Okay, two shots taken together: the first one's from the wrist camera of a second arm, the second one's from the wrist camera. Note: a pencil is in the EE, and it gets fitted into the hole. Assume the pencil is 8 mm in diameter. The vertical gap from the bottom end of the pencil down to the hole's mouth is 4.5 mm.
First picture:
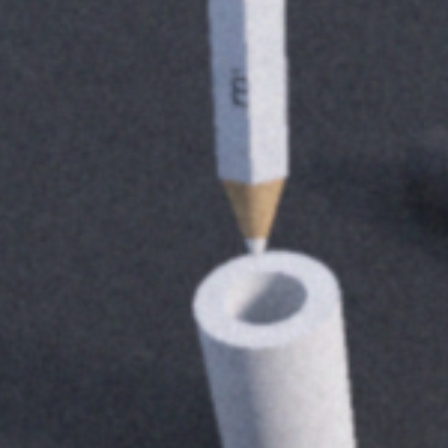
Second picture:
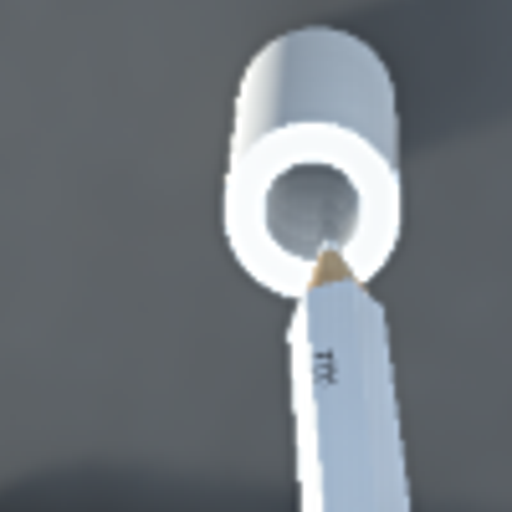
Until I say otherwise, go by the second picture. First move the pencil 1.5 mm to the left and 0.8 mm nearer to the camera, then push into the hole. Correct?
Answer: No. Swing the pencil's back end 5° to the left and 12° nearer to the camera, pivoting on its leading end. Then make that move, and push it straight in.
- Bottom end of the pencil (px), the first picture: (256, 256)
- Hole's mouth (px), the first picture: (266, 297)
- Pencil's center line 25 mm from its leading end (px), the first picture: (247, 23)
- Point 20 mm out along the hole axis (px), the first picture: (242, 142)
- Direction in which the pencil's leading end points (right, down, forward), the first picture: [0.00, 0.85, 0.52]
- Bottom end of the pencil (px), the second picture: (328, 242)
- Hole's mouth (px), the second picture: (312, 210)
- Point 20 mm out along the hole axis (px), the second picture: (307, 316)
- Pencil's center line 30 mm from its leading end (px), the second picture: (355, 500)
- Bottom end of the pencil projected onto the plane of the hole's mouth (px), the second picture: (328, 220)
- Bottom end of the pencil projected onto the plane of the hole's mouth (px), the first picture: (261, 288)
